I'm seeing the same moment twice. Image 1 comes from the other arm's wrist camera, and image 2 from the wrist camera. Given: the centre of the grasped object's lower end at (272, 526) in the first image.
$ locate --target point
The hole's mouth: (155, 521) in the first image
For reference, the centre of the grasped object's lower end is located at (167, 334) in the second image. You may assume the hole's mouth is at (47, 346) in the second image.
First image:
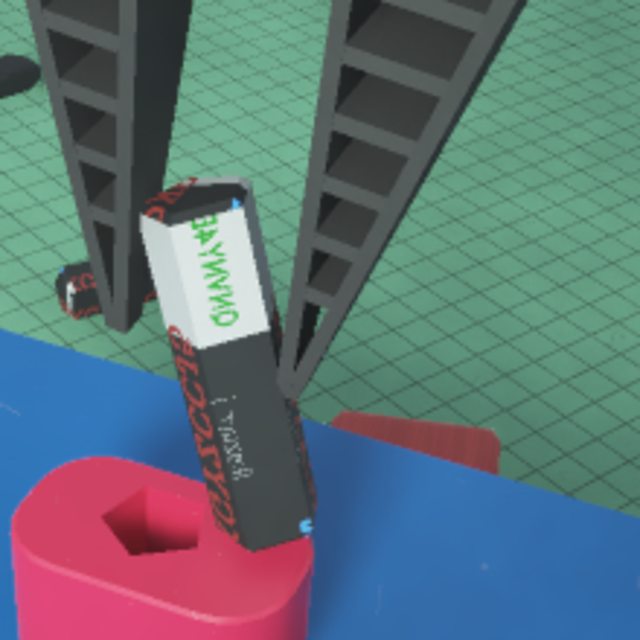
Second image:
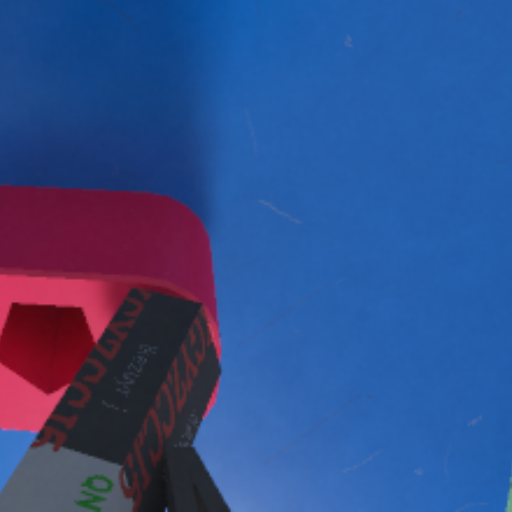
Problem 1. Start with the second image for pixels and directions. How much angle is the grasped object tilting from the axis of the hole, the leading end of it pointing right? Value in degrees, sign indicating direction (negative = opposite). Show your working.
Leading end at (167, 334)
30 mm back along its center line: (92, 478)
If it were straight, that would be at (170, 509)
The difference has a component of 80.2 px left
At about 9.1 px/mm, that's 80.2 / 9.1 = 8.8 mm
Its tail end leans asin(8.8 / 30) = 17° that way, so its leading end points right
So: +17
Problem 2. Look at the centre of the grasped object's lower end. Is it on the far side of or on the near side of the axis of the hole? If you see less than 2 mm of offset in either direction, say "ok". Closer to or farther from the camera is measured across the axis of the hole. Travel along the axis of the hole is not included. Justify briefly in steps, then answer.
The second image: leading end at (167, 334), hole at (47, 346)
The first image: leading end at (272, 526), hole at (155, 521)
Let g be the gap along the axis, d the offset away from the second image's camera, and s the offset to the right in the second image
s ≈ 17.0 mm
In the second image it looks -4.6 mm out along the axis: 0.62 g + 0.78 d - 0.07 s = -4.6
In the first image it looks -0.7 mm out along the axis: 0.75 g - 0.58 d - 0.33 s = -0.7
Solving: g = 2.0 mm, d = -5.9 mm
So: near side
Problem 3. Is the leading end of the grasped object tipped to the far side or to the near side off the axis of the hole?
far side
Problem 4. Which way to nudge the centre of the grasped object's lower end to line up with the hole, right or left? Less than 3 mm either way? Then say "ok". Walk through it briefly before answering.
Leading end at (167, 334), hole at (47, 346)
Gap along the axis ≈ 2.0 mm
Pushed straight in, it lands at (167, 325)
Its miss has a component of 118.1 px right
Scale that way ≈ 6.96 px/mm
Offset = 118.1 / 6.96 = 17.0 mm
So: left
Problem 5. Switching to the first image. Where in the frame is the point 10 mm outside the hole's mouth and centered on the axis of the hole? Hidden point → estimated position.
(155, 471)
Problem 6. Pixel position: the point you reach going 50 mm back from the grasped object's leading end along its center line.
(200, 217)
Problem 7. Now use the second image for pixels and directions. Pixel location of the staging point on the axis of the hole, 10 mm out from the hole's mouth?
(39, 394)
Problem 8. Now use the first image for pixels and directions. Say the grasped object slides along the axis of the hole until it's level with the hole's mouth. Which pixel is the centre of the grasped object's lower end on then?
(271, 536)
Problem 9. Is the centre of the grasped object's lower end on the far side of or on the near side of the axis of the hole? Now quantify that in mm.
near side, 2.4 mm
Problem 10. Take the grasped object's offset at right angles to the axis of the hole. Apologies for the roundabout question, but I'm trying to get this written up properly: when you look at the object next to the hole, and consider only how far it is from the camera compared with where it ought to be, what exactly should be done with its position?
Move it farther from the camera
